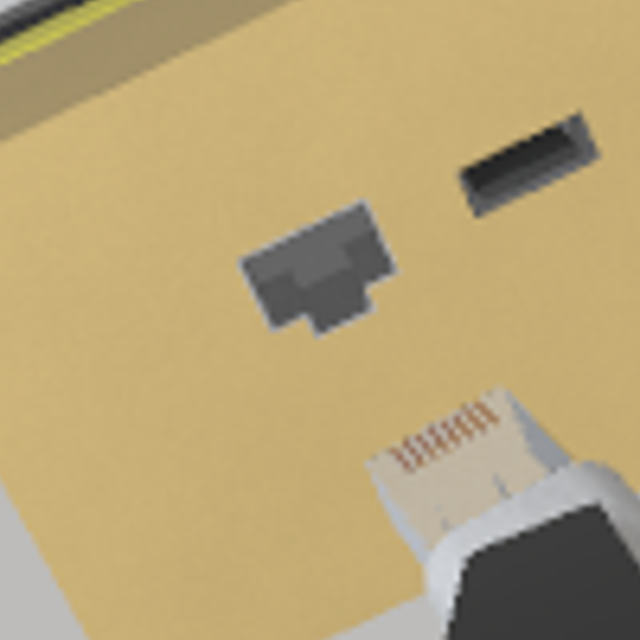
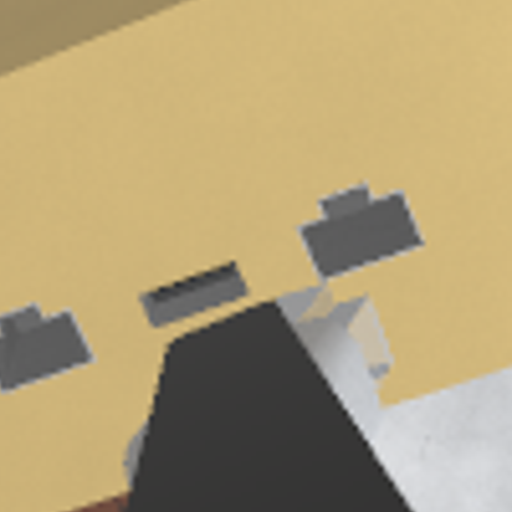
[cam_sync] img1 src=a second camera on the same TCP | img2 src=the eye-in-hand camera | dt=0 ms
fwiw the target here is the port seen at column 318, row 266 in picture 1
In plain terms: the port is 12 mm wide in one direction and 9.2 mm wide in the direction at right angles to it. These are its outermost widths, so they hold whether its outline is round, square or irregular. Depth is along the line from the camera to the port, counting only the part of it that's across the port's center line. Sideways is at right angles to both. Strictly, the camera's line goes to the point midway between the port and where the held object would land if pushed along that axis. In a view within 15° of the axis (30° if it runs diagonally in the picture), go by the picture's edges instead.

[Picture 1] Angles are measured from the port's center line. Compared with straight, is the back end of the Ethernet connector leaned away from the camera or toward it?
Away from the camera

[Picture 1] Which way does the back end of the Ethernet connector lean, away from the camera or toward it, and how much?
Away from the camera, 14 degrees.

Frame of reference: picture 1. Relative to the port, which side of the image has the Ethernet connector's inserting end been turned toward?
Left

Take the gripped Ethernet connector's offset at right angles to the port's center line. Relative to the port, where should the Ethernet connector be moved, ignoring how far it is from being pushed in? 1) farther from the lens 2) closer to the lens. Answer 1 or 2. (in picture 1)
2

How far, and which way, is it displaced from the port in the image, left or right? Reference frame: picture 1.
3.0 mm right

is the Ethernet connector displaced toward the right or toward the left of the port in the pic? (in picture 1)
toward the right

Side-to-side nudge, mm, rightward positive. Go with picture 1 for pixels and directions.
-3.0 mm
